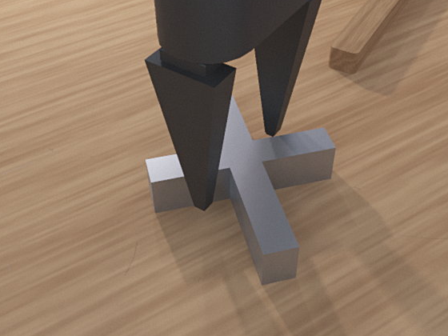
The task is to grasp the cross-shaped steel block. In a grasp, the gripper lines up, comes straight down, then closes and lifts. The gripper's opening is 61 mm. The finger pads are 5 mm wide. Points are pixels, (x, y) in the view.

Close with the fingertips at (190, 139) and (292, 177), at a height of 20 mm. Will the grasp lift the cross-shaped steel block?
Yes
